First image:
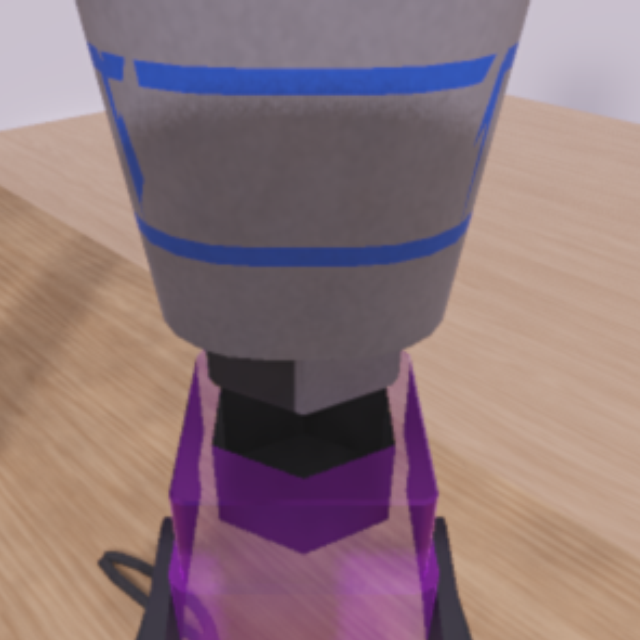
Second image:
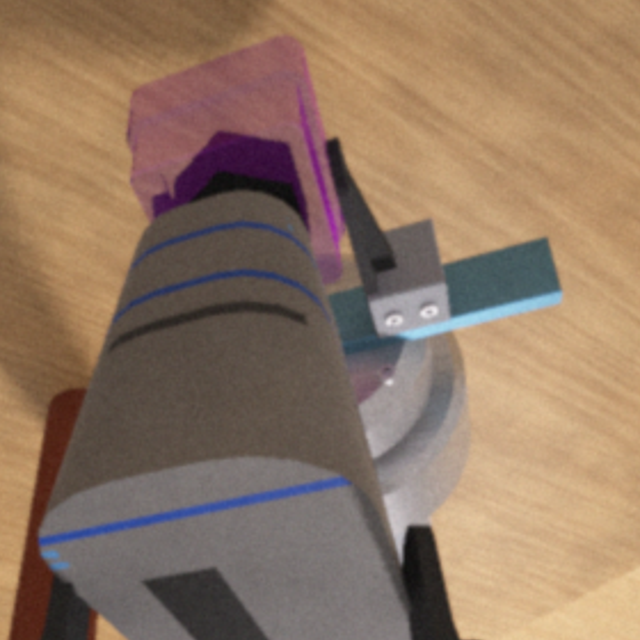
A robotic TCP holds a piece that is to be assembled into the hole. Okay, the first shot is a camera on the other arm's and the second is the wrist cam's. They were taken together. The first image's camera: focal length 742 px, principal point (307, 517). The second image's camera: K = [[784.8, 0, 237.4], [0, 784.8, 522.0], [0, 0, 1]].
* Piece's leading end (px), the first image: (303, 358)
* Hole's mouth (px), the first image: (303, 414)
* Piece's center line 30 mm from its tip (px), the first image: (303, 61)
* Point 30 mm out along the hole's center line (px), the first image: (303, 154)
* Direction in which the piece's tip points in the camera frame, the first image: [0.00, 0.74, 0.68]
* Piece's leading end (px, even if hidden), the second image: (242, 259)
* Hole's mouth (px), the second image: (242, 232)
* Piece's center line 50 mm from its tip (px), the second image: (247, 499)
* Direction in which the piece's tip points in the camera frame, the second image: [-0.01, -0.84, 0.55]
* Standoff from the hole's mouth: 0.008 m
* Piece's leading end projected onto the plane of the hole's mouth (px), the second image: (241, 230)
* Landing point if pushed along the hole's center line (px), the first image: (303, 413)
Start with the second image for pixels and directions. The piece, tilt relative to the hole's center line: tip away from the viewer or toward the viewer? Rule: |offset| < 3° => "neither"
neither
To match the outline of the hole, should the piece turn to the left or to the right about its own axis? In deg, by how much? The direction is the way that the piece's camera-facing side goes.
0°
